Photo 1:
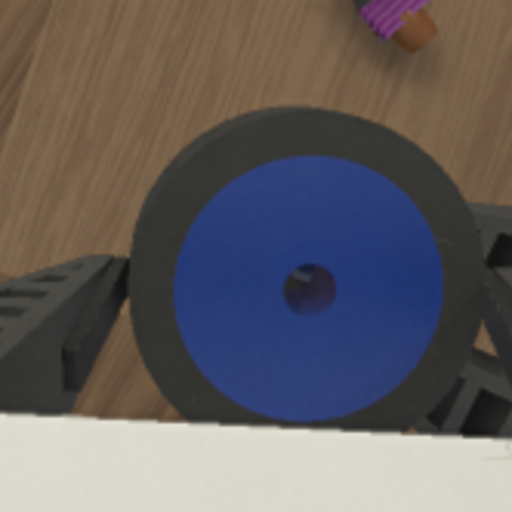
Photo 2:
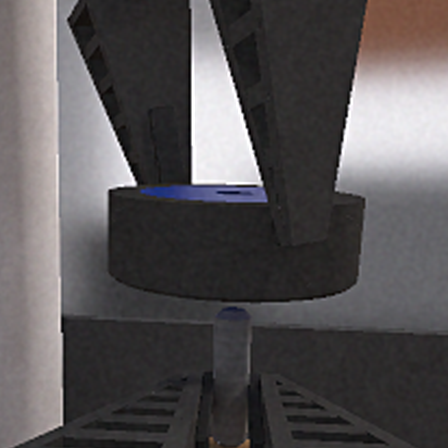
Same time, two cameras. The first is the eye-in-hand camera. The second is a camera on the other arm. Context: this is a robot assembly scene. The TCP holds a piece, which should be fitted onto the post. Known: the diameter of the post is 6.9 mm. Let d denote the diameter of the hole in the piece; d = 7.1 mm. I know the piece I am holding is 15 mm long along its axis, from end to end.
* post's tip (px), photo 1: (308, 261)
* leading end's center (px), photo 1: (291, 265)
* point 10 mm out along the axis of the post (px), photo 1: (318, 276)
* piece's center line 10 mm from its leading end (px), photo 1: (302, 281)
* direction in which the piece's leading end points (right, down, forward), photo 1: [-0.07, -0.10, 0.99]
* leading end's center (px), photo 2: (230, 274)
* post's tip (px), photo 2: (233, 309)
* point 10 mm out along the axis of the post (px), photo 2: (235, 256)
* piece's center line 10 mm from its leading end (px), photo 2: (232, 222)
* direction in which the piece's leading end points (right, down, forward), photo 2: [-0.02, 0.97, 0.25]
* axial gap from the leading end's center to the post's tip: 6 mm
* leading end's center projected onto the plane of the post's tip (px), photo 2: (229, 305)
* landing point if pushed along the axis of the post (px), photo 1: (286, 257)
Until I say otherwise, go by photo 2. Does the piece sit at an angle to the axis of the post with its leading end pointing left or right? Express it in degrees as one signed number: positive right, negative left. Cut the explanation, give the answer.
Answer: -1
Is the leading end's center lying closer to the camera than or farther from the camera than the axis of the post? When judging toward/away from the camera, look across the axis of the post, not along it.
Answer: farther
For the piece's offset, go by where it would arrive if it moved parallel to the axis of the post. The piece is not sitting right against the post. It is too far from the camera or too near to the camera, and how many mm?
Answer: Too far from the camera, by 3 mm.
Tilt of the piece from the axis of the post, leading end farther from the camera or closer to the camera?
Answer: farther
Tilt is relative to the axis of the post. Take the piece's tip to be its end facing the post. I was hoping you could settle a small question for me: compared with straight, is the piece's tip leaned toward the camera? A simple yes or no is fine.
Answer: No
